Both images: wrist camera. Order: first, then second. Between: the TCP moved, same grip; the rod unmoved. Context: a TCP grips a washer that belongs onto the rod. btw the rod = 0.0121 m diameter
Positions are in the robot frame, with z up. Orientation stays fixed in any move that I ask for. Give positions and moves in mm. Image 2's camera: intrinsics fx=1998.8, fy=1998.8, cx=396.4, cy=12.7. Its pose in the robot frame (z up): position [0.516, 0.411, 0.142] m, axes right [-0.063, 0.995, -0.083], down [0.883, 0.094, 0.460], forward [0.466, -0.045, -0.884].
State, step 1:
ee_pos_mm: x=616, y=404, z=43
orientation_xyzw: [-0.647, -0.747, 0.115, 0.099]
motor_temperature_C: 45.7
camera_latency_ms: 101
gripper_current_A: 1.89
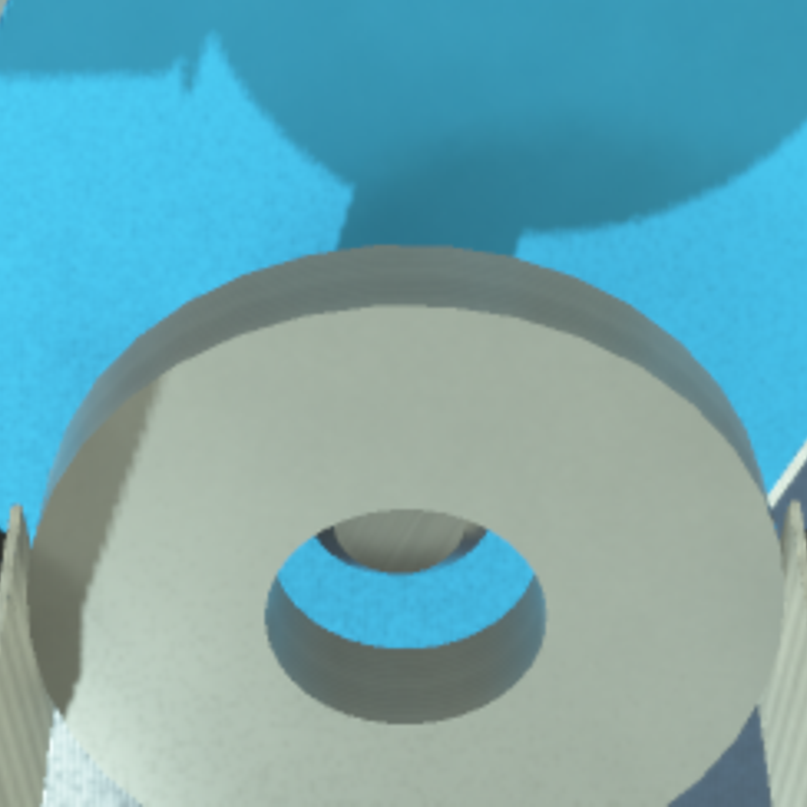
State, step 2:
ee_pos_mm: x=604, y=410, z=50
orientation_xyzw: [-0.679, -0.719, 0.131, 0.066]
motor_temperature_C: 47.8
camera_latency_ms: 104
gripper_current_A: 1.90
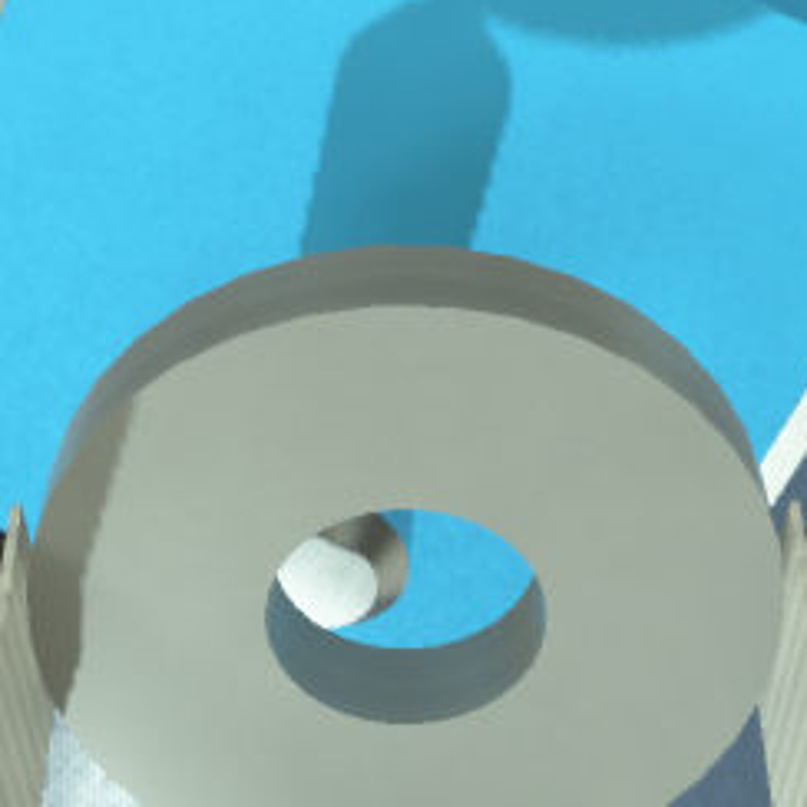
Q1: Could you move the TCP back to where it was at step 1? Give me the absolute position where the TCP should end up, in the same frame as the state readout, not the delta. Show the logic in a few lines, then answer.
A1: Now at x=604, y=410, z=50
Move by x=12, y=-6, z=-7
x: 604 + 12 = 616
y: 410 - 6 = 404
z: 50 - 7 = 43
So: x=616, y=404, z=43
